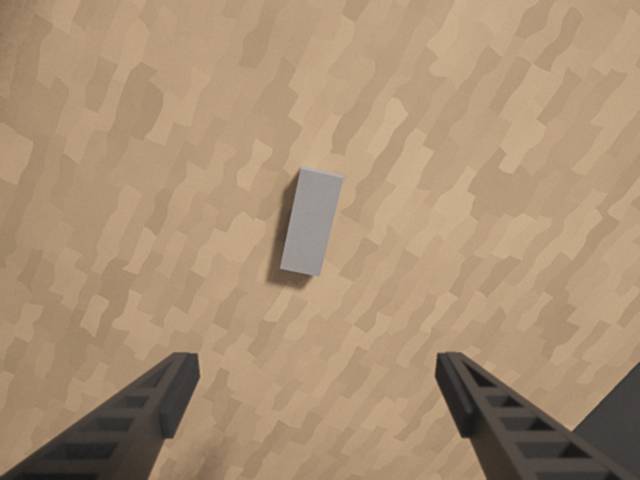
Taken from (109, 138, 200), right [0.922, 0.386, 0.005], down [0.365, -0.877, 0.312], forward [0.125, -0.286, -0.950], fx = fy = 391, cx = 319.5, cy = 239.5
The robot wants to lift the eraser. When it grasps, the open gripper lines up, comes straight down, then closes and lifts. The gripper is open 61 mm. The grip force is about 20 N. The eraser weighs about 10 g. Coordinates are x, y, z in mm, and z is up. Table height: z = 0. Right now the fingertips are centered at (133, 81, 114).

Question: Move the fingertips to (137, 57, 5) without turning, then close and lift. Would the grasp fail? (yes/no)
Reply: yes
